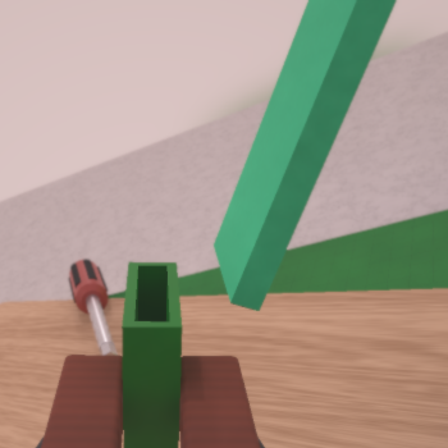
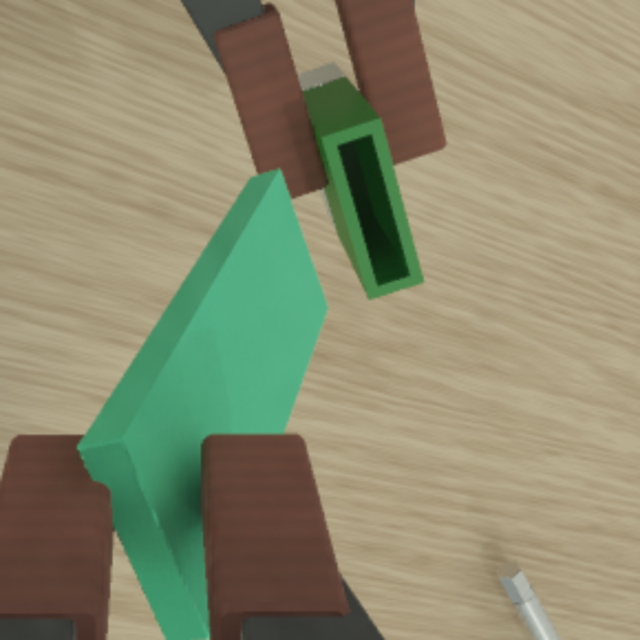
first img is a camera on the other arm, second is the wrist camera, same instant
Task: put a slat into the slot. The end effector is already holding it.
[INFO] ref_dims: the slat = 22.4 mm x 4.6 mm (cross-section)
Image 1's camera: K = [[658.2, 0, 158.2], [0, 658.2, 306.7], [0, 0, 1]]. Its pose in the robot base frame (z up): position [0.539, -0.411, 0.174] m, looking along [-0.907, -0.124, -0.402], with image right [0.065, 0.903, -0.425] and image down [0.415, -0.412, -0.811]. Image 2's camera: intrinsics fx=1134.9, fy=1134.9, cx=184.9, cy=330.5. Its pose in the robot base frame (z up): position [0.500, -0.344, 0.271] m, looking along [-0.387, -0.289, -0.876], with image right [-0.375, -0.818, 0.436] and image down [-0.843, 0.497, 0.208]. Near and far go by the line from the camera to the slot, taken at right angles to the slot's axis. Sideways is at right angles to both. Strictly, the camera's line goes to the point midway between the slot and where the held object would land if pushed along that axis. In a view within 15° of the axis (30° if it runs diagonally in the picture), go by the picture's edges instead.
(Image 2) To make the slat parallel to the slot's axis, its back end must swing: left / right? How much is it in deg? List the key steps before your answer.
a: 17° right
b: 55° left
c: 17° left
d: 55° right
Leading end at (290, 243)
50 mm back along its center line: (206, 419)
If it were straight, that would be at (347, 401)
The difference has a component of 135.7 px left
At about 9.35 px/mm, that's 135.7 / 9.35 = 14.5 mm
Its back end leans asin(14.5 / 50) = 17° that way, so its leading end points right
Answer: a
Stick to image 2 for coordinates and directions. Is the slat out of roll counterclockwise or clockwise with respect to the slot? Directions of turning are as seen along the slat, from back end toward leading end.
counterclockwise
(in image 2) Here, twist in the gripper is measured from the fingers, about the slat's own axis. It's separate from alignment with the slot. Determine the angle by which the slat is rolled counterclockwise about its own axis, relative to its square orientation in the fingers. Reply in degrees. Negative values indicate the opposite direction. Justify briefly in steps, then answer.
Across its leading end, its midline runs from (275, 246) to (305, 239)
Square in the fingers, that would run from (275, 241) to (306, 244)
So it's rolled about 22° counterclockwise
Answer: 22
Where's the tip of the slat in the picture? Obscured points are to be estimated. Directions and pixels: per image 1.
(233, 276)
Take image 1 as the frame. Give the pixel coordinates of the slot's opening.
(152, 290)
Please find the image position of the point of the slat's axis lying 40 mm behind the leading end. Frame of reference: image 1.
(339, 18)
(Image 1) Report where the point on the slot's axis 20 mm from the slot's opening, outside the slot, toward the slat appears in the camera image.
(153, 169)
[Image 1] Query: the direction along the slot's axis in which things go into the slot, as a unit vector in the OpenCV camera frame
[-0.01, 0.91, 0.42]
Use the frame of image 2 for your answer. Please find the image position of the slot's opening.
(374, 212)
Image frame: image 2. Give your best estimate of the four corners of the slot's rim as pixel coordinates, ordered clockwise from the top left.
(336, 145), (371, 133), (410, 275), (377, 286)
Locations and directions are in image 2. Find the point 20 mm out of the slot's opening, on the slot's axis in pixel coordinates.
(403, 259)
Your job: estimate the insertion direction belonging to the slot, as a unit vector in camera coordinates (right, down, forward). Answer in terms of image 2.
[-0.03, -0.40, 0.91]
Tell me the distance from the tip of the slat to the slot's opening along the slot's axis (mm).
3.0 mm
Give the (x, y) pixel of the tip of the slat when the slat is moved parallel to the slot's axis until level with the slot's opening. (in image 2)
(288, 236)
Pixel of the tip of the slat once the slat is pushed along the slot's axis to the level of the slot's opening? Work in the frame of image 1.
(232, 293)
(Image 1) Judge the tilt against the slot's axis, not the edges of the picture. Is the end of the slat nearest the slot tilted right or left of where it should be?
left
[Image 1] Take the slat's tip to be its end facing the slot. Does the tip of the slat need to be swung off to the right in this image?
Yes.
